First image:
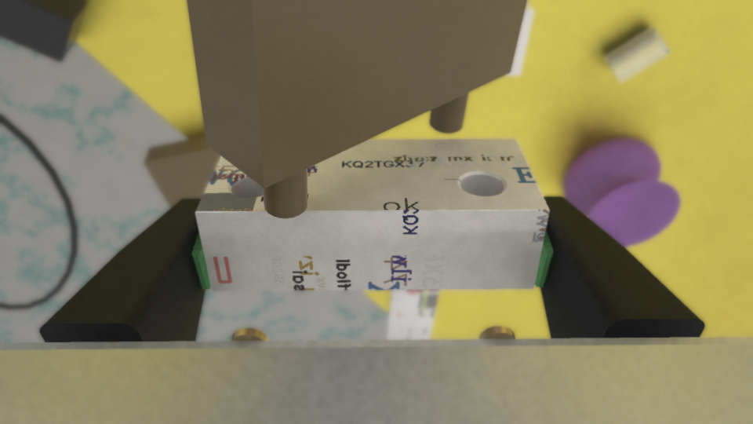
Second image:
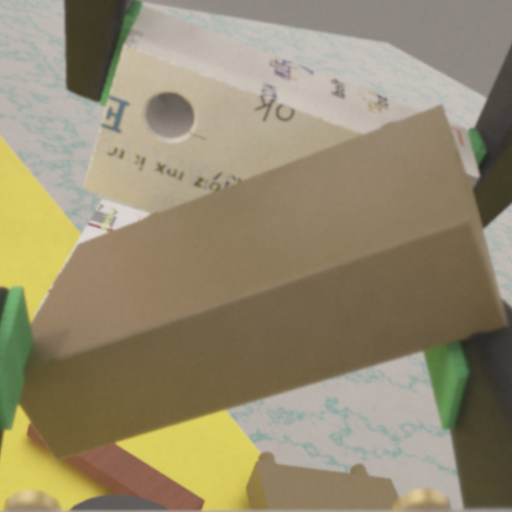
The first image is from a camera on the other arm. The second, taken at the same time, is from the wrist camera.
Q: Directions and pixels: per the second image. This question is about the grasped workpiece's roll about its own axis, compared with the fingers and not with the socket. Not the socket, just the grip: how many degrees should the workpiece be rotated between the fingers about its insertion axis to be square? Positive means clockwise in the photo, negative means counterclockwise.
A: 25°
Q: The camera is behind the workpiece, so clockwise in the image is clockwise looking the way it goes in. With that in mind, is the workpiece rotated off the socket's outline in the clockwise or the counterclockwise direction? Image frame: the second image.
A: It's rotated off in the counterclockwise direction.
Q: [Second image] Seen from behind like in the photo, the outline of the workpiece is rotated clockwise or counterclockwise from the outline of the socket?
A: counterclockwise
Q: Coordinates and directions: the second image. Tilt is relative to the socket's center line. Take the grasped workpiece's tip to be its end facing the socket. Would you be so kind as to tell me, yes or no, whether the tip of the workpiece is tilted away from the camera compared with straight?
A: Yes
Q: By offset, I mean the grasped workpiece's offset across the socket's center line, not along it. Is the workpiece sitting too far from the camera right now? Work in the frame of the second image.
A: Yes
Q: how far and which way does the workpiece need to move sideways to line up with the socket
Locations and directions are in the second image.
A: 3 mm right
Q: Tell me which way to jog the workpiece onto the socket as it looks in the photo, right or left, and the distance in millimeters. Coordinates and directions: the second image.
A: Right, 3 millimeters
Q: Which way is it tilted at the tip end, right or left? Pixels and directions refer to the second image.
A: right
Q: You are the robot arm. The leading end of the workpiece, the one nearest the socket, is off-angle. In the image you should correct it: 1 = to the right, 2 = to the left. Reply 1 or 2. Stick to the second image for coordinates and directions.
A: 2
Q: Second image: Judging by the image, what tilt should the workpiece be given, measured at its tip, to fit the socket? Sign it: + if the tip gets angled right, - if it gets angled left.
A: -2°
